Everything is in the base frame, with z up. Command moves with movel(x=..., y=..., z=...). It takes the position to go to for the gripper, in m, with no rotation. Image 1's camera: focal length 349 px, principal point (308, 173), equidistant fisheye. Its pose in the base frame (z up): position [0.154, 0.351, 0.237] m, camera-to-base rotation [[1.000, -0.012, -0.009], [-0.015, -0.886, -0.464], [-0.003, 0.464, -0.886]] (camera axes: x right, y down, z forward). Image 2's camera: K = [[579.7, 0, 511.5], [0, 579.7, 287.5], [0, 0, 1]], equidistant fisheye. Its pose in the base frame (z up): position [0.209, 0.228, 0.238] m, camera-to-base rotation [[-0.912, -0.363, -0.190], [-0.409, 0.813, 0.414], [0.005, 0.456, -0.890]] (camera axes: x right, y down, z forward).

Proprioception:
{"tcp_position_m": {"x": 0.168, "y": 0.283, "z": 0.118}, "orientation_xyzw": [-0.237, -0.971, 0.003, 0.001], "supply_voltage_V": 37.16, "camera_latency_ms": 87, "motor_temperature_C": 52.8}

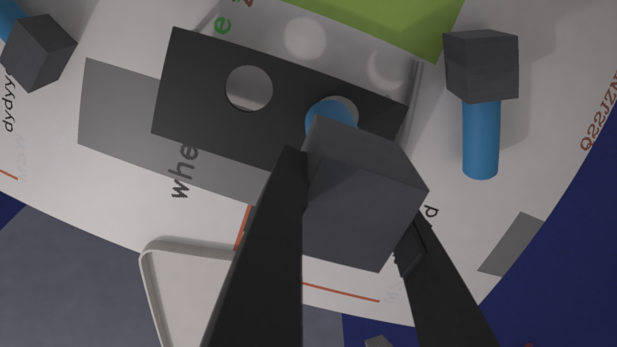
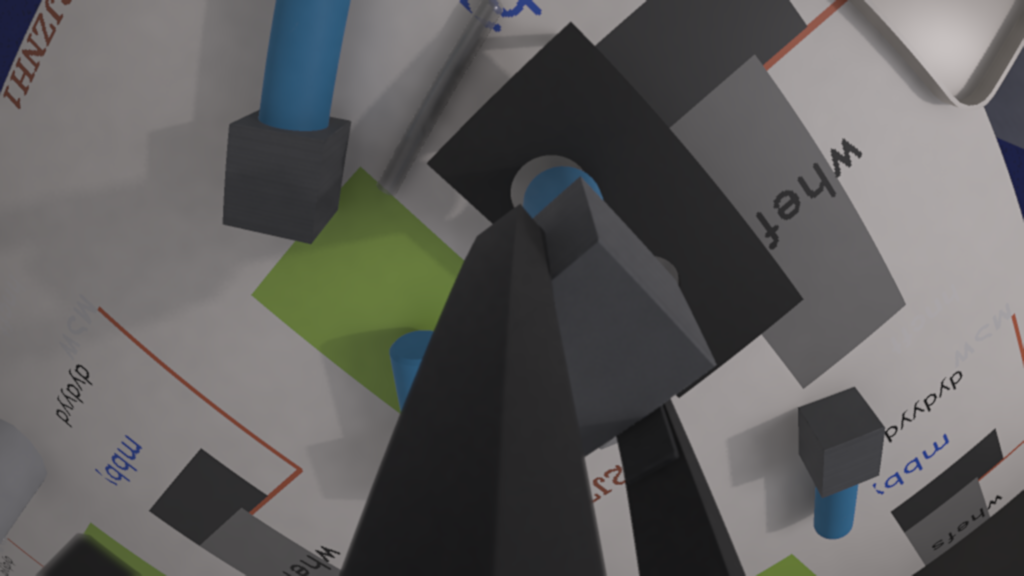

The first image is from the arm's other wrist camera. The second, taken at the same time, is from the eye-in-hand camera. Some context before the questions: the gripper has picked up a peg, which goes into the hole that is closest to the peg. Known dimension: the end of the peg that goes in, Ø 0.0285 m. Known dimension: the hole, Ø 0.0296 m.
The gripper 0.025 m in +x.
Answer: movel(x=0.193, y=0.283, z=0.118)
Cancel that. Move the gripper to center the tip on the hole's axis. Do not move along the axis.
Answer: movel(x=0.172, y=0.283, z=0.118)
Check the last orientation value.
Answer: [-0.237, -0.971, 0.003, 0.001]
